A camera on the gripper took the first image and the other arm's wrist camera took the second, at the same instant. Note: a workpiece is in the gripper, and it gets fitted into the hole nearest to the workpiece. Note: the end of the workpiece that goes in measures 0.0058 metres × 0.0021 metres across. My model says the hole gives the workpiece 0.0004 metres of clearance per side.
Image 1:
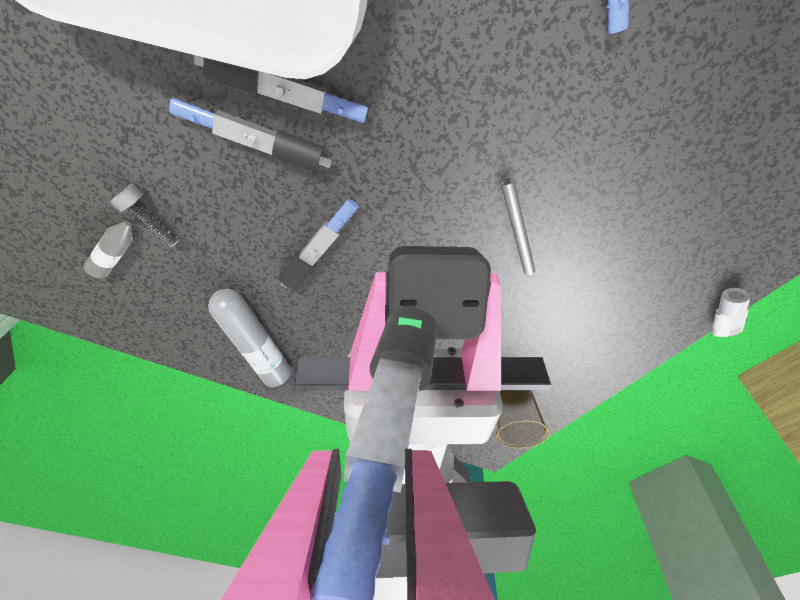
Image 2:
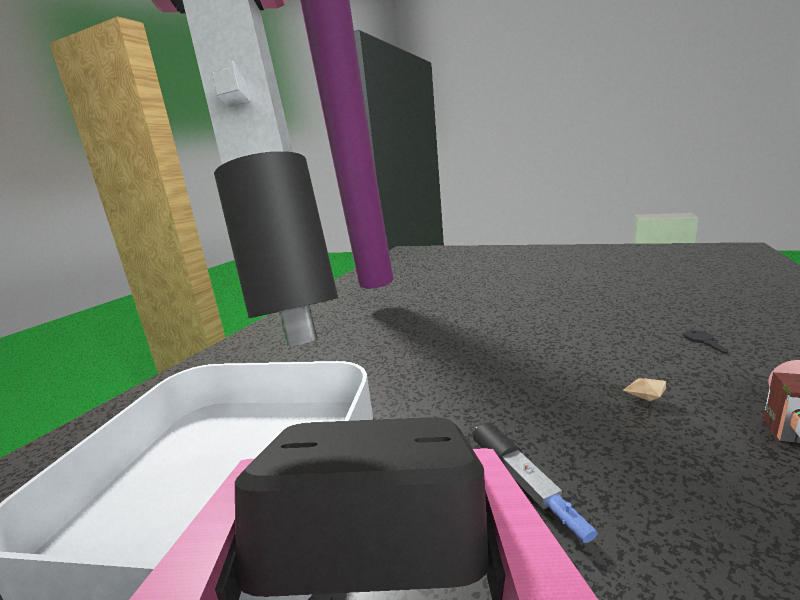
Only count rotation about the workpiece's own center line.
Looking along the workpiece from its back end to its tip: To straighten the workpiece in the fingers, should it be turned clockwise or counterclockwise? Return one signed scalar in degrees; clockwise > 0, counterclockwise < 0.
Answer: -7
